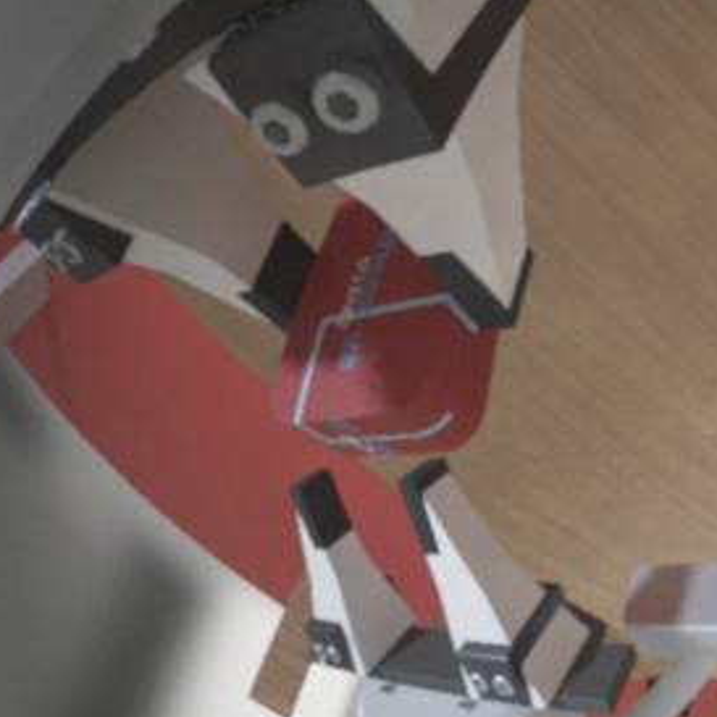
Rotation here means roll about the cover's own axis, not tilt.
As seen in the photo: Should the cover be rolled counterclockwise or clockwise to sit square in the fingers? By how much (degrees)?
3 degrees clockwise
